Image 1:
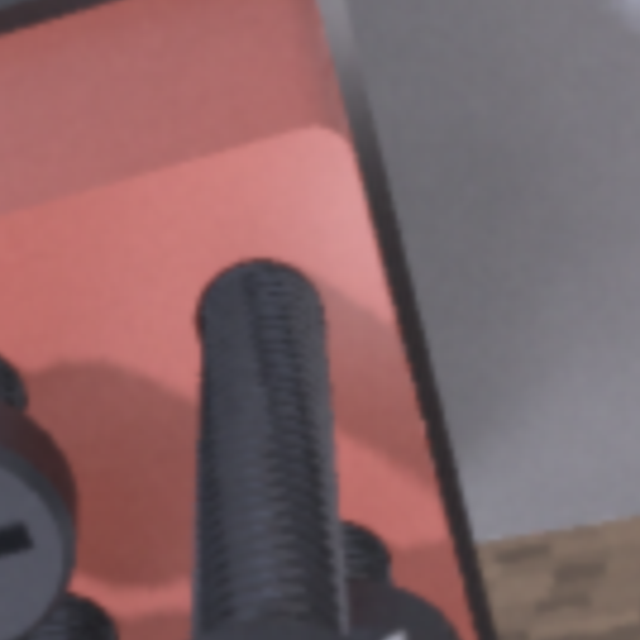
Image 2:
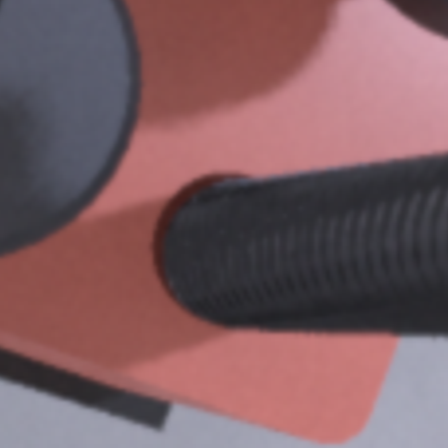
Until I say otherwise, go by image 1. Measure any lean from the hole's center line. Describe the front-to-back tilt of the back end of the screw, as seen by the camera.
Leaning away from the camera

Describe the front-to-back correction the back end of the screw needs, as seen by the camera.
Leaning toward the camera

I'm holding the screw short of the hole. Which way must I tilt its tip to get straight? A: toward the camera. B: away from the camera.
B

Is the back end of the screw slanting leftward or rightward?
It slants leftward.

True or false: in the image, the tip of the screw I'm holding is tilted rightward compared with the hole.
True
